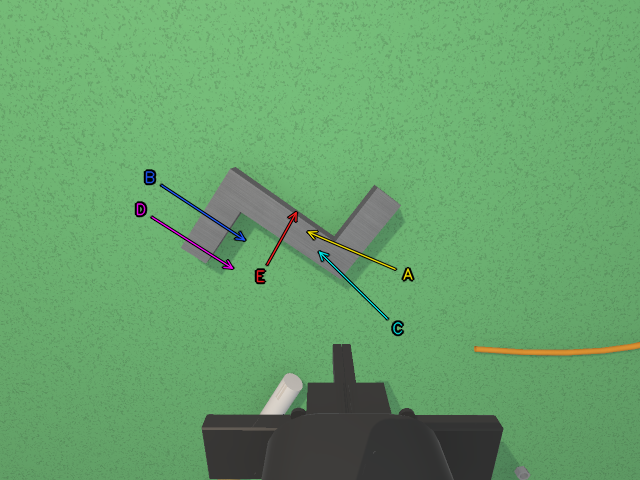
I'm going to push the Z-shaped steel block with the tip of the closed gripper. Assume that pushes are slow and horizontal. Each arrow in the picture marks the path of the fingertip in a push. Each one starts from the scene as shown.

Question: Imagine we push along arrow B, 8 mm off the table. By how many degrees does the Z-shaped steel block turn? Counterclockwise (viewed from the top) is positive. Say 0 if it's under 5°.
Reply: 15

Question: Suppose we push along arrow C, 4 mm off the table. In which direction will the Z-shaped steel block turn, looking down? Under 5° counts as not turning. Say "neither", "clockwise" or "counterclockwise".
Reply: neither

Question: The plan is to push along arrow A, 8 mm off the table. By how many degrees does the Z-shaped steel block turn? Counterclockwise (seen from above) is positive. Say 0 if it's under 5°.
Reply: 0
